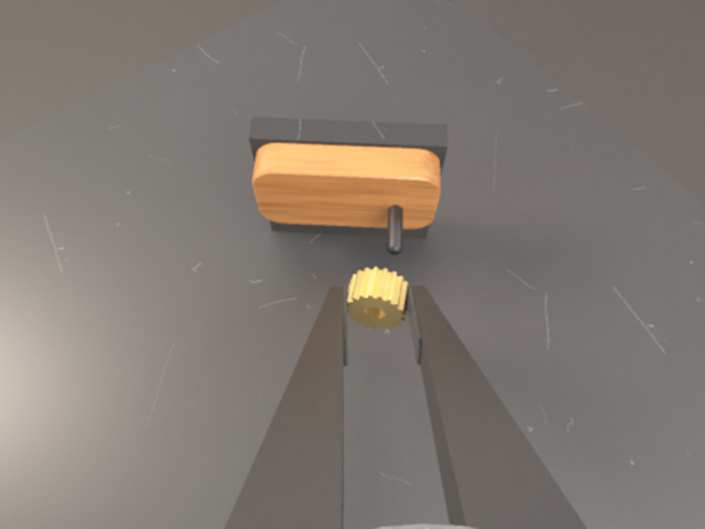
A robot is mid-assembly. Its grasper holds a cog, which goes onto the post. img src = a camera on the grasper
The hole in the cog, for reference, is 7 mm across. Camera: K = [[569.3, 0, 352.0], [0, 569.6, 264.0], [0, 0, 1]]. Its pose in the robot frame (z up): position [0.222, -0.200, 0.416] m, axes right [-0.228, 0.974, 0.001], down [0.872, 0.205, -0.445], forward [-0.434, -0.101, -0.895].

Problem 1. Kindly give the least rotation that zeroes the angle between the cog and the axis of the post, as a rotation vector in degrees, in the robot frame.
[-2, 11, 8]
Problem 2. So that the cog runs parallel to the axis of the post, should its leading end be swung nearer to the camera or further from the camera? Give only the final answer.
nearer
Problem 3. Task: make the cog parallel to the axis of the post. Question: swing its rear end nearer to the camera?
no
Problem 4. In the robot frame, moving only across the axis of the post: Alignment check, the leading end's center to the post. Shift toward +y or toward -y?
+y
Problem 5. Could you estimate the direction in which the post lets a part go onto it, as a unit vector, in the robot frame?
[-0.98, -0.18, 0.00]
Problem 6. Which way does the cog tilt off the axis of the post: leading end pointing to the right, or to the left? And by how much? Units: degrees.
right, 7°
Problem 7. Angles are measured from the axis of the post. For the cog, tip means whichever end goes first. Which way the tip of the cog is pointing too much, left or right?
It points too much to the right.
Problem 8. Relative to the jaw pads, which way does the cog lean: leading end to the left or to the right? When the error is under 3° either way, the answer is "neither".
right
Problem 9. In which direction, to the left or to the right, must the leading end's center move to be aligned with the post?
right
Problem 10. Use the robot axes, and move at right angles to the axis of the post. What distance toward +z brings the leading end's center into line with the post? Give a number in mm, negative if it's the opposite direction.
0.9
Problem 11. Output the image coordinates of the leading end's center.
(380, 285)
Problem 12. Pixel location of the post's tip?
(394, 252)
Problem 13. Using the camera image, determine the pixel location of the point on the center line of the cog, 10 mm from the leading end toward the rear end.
(375, 308)
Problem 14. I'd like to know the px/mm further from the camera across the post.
1.3
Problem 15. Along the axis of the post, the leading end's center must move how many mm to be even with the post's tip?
13.3 mm
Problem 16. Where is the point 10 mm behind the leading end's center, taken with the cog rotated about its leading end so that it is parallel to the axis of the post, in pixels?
(379, 311)
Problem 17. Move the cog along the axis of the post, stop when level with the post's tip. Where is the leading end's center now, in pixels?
(381, 253)
